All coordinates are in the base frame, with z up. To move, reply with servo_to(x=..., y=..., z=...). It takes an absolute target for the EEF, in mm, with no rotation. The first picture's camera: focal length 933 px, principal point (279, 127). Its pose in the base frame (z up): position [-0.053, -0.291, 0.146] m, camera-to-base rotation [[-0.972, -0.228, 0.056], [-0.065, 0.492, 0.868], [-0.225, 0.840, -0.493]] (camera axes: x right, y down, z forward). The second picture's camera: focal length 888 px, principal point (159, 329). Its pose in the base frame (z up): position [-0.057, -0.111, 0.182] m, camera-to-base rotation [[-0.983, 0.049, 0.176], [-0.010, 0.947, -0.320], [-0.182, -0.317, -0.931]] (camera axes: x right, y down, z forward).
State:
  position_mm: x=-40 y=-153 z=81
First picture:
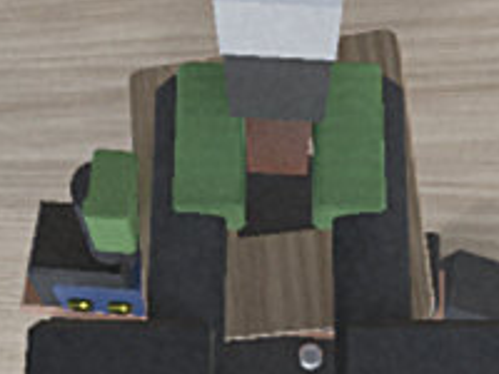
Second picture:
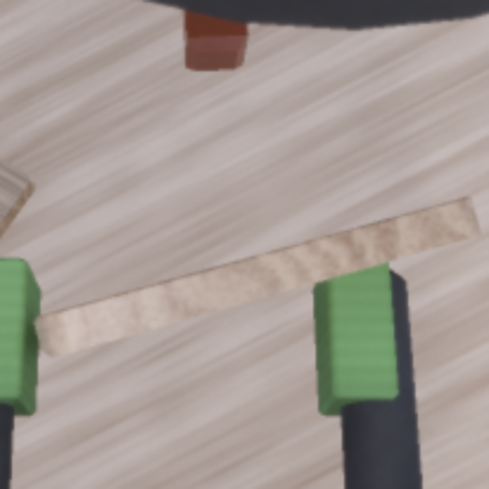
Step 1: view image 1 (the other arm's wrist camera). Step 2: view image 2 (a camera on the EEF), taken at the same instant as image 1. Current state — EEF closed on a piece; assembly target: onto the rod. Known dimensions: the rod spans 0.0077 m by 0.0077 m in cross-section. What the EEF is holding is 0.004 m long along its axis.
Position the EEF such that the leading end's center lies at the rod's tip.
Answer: servo_to(x=-41, y=-179, z=88)
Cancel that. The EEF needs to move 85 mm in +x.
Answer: servo_to(x=45, y=-153, z=81)
